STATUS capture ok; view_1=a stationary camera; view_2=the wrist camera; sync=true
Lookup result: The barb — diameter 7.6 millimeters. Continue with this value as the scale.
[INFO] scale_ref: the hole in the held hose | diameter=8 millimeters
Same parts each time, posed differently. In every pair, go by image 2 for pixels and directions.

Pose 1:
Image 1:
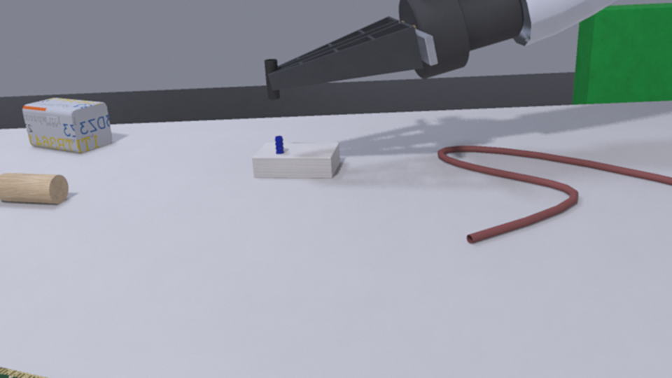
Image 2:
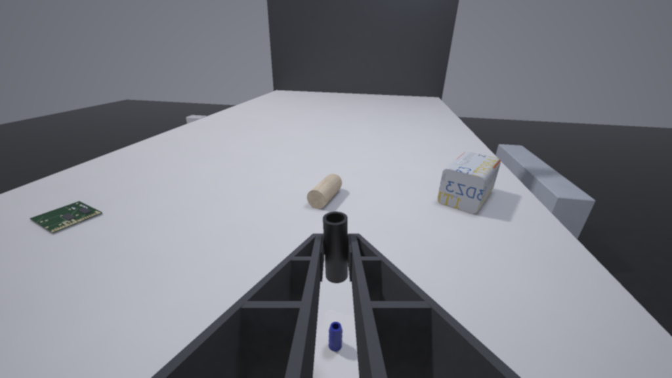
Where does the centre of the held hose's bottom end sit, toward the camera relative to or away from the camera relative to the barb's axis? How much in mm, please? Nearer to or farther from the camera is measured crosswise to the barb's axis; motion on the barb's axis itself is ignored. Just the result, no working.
1.5 mm away
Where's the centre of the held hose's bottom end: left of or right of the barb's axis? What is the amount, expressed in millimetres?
0.2 mm left
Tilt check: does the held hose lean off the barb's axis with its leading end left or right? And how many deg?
2.4 deg right
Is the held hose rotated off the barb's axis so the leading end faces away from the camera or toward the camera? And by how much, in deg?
0.1 deg away
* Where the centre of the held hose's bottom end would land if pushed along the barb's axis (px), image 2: (335, 323)
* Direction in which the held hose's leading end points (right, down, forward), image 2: [0.02, 0.90, 0.44]
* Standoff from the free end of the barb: 32.6 mm

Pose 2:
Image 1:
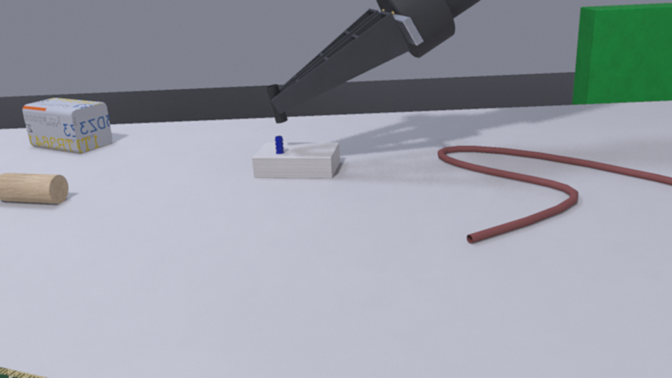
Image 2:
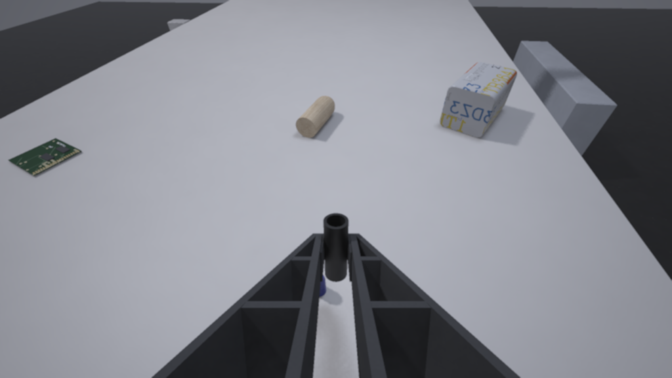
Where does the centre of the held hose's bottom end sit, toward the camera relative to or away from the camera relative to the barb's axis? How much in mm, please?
5.2 mm toward
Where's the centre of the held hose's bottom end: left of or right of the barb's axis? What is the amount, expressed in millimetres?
9.0 mm right
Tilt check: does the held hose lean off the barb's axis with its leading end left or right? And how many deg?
2.3 deg left
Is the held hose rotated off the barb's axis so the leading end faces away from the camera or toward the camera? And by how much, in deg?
11.2 deg toward
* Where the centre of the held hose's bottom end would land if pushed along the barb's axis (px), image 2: (336, 284)
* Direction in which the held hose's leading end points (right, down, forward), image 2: [0.00, 0.84, 0.54]
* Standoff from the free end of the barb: 10.2 mm
